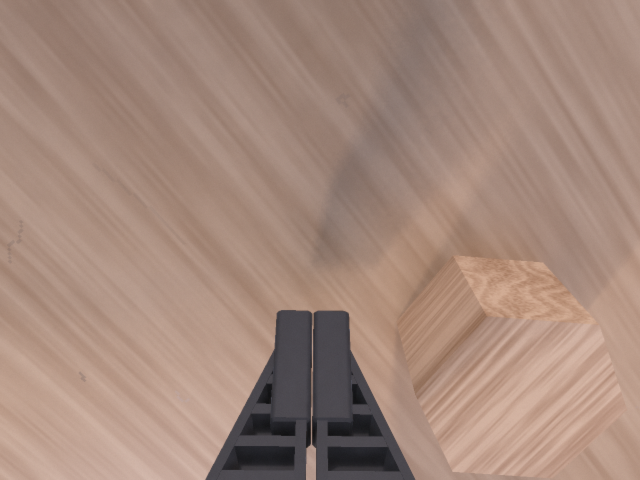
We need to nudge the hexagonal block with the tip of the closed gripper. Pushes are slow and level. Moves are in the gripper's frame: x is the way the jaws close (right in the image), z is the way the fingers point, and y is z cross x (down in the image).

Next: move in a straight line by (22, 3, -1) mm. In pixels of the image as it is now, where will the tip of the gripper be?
(425, 341)

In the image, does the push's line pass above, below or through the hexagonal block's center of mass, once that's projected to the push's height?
Through it

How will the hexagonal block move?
It slides along with almost no turn.
